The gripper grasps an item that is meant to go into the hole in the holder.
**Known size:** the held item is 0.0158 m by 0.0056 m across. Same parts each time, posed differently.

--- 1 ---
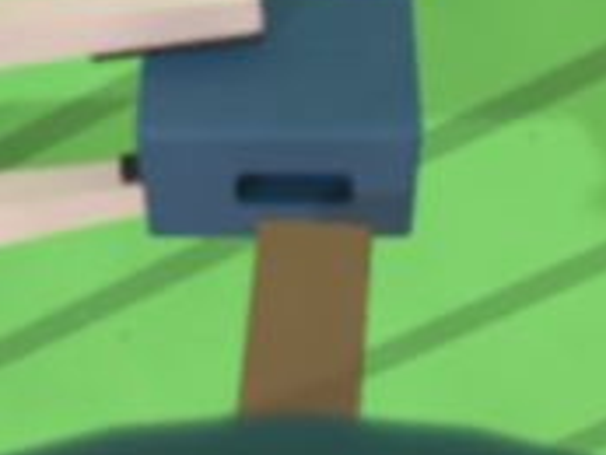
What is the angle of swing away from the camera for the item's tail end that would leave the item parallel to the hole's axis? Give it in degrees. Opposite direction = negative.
-8
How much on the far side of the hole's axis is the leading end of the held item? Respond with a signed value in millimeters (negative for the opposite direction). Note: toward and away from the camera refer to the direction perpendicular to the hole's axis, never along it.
-3.5
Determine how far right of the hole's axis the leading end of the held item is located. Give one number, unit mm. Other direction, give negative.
3.0
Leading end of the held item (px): [315, 231]
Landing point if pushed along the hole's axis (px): [315, 172]
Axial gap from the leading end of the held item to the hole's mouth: 10.8 mm

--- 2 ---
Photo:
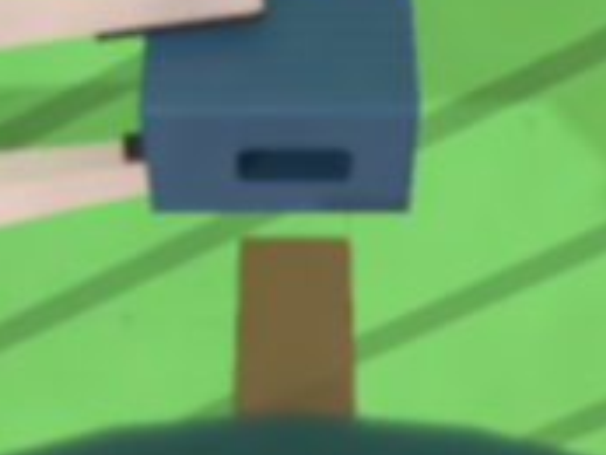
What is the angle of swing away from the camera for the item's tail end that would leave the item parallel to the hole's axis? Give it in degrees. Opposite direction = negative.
0
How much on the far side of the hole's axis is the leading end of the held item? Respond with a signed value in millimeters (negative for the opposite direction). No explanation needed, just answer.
0.0
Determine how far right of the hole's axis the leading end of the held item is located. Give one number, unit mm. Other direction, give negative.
0.0
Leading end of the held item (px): [294, 247]
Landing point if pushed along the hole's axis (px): [294, 165]
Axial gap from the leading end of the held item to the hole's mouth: 15.5 mm

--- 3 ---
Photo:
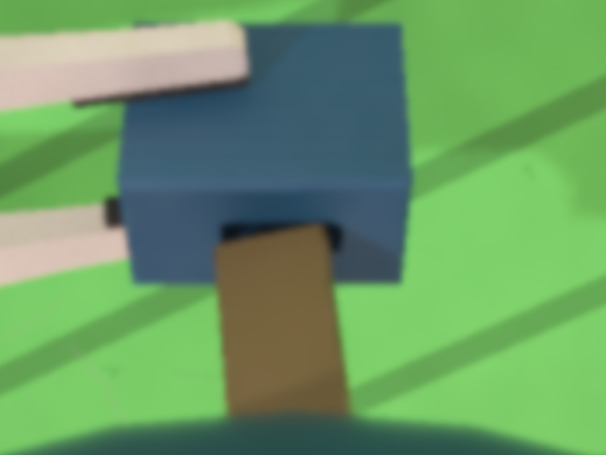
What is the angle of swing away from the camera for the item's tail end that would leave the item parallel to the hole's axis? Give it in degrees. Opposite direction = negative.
-2
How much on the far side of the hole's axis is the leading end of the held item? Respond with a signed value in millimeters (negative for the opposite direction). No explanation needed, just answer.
-0.8
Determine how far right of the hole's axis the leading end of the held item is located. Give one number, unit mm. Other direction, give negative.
-1.4
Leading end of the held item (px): [271, 244]
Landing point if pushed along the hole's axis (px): [271, 234]
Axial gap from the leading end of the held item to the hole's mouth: 1.7 mm

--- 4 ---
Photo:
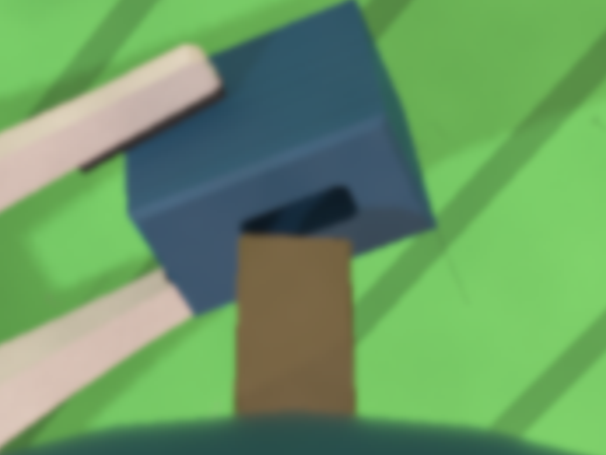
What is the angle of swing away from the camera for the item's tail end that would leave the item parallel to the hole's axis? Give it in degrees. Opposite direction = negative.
-9
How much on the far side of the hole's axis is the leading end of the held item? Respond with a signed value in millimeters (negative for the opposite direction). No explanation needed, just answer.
-1.9
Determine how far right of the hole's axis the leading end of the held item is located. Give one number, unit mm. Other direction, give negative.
-1.3
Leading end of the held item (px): [294, 247]
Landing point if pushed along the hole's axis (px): [288, 211]
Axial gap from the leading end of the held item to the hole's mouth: 8.1 mm

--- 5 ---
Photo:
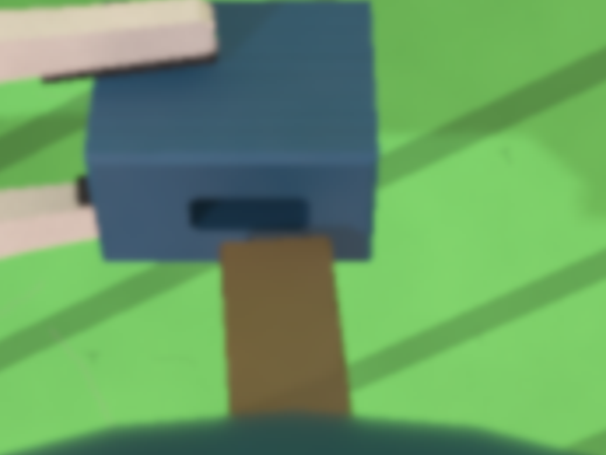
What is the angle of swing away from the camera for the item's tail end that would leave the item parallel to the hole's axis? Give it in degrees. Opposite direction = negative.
1
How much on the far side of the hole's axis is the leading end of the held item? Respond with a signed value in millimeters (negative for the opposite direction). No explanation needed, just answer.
2.5
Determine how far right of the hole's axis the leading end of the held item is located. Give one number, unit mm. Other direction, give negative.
3.7
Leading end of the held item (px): [274, 249]
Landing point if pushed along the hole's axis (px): [275, 226]
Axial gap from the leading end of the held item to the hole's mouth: 4.3 mm

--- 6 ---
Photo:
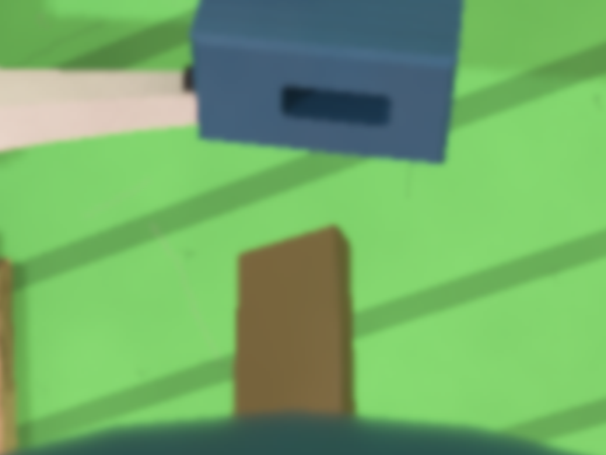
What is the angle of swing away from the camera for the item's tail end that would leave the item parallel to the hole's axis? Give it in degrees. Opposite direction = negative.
2
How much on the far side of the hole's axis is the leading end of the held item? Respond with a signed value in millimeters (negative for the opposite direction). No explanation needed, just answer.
-0.7
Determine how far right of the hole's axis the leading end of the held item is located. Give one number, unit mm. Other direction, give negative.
-2.4
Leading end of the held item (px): [293, 247]
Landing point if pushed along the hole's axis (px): [320, 100]
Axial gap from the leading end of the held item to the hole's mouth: 28.9 mm

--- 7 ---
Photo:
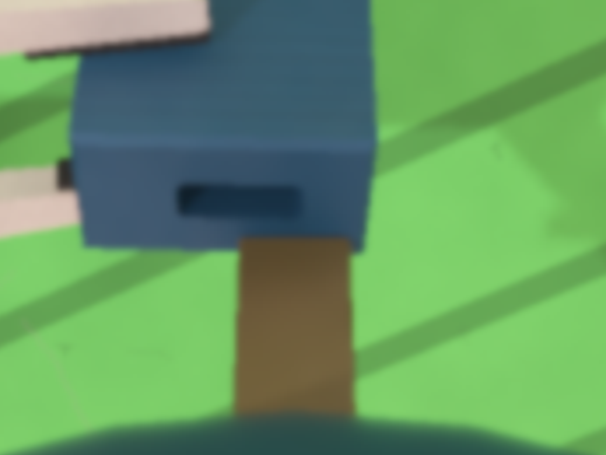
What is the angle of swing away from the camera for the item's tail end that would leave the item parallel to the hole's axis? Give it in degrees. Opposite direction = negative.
0
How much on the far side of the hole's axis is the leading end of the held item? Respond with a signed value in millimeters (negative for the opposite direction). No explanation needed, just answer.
9.5
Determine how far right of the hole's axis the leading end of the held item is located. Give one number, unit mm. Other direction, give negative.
7.6
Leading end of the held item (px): [294, 247]
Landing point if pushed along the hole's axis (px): [294, 246]
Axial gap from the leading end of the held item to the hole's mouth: 0.1 mm

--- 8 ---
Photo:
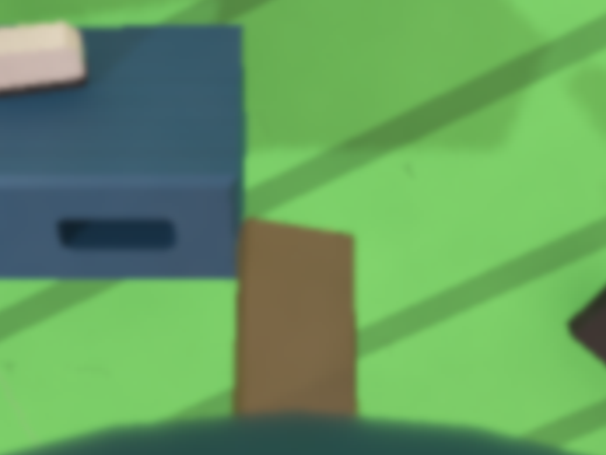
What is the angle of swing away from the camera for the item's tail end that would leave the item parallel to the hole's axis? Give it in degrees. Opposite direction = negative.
-6
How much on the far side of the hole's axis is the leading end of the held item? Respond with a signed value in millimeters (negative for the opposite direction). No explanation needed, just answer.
-9.3
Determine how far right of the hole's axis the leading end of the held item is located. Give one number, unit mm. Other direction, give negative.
25.4
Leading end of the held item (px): [296, 234]
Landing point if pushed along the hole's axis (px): [296, 202]
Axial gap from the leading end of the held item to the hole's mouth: 5.8 mm
